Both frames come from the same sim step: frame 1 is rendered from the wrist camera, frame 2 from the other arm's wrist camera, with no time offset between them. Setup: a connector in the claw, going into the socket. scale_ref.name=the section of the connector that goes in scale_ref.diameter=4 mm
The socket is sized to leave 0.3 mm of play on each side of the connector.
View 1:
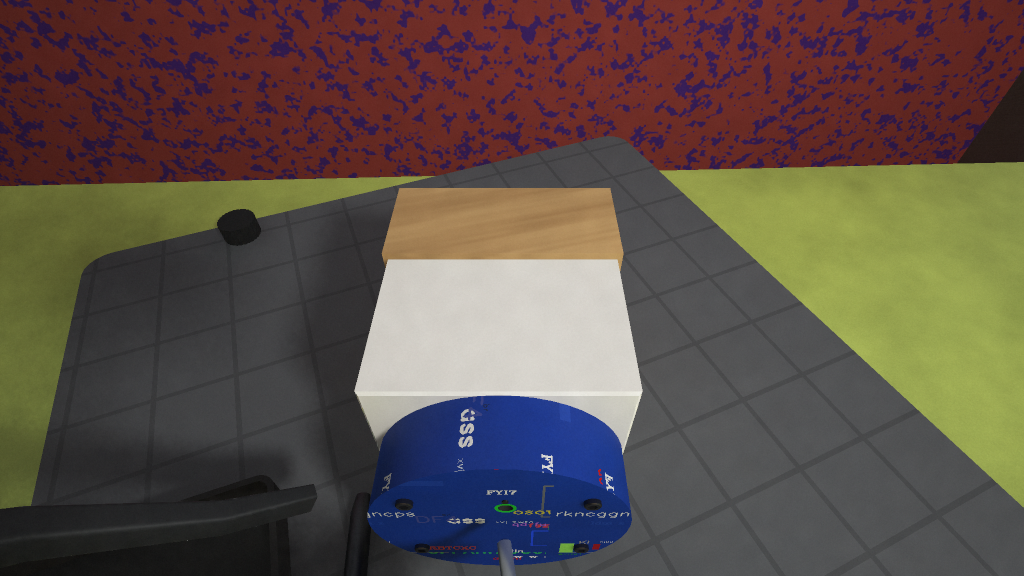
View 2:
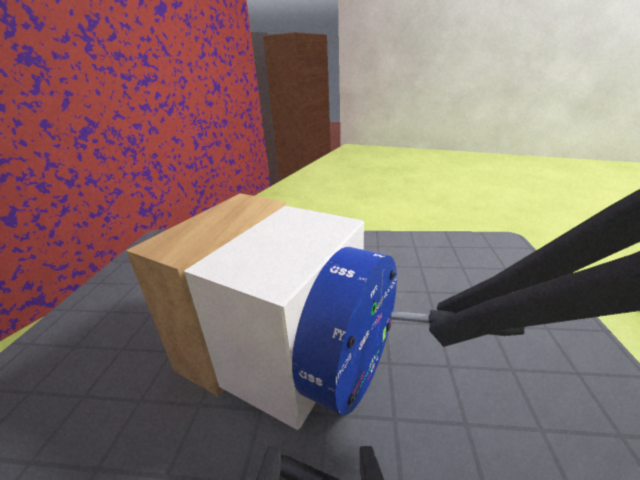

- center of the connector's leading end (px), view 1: (503, 540)
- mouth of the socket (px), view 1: (505, 508)
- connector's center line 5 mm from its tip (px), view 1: (506, 559)
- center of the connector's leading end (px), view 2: (390, 315)
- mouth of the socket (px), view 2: (373, 308)
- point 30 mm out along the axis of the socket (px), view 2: (436, 328)
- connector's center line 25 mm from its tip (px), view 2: (446, 320)
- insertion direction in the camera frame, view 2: [-0.87, -0.20, 0.45]
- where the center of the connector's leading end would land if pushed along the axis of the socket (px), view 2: (373, 309)
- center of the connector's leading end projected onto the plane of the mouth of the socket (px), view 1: (504, 508)
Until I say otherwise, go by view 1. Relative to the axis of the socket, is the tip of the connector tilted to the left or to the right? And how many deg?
9° left
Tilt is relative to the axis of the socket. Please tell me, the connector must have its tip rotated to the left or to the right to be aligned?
To the right.
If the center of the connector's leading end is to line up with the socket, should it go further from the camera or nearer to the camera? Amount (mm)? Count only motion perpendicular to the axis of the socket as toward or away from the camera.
0 mm
